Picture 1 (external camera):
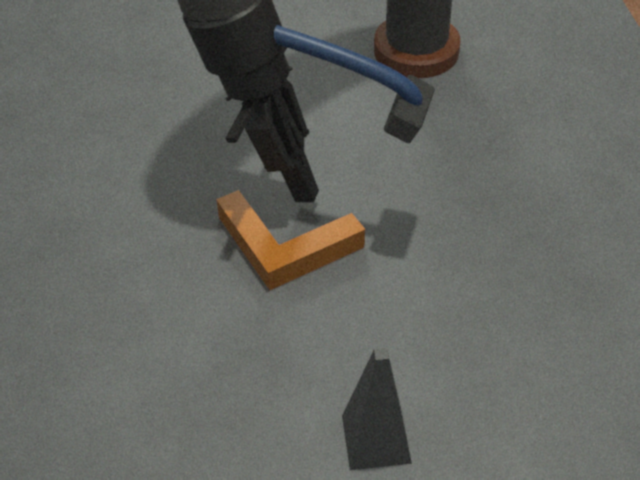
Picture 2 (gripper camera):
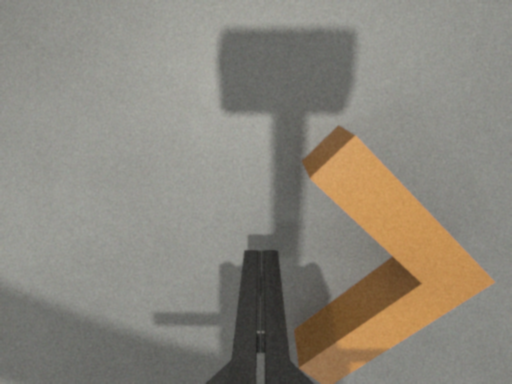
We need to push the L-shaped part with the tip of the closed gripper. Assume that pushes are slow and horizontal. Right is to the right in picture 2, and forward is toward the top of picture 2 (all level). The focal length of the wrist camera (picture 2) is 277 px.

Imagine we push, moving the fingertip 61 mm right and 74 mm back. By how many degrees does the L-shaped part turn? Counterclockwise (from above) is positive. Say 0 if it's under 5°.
36

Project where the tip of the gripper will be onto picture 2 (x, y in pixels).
(367, 372)

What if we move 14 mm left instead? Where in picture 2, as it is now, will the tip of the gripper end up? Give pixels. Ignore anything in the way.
(232, 262)

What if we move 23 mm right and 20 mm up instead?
(316, 294)

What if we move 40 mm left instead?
(177, 261)

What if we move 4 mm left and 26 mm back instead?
(252, 304)

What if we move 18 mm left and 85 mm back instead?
(228, 381)

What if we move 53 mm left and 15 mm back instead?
(155, 286)

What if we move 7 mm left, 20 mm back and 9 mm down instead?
(248, 282)
